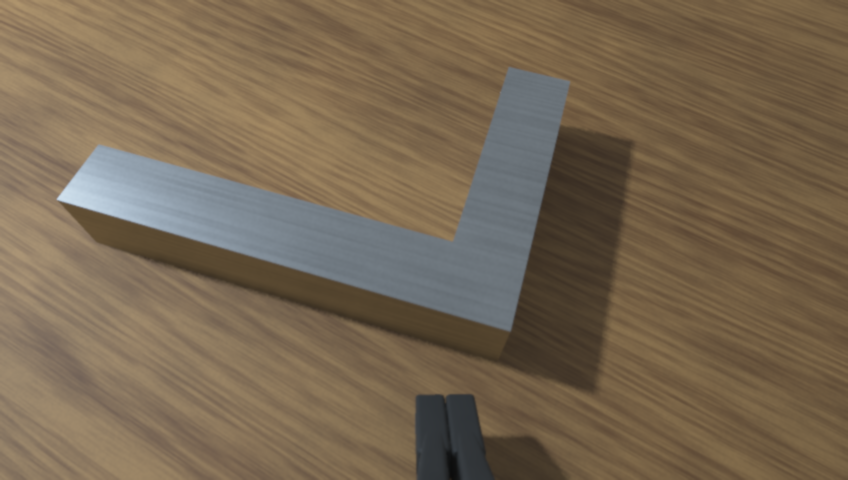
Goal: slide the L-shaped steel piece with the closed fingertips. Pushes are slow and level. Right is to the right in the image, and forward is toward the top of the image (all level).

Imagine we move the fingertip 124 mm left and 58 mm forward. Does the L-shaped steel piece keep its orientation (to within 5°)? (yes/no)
yes

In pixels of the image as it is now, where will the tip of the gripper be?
(19, 208)

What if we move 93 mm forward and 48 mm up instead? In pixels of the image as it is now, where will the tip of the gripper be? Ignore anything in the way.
(449, 3)
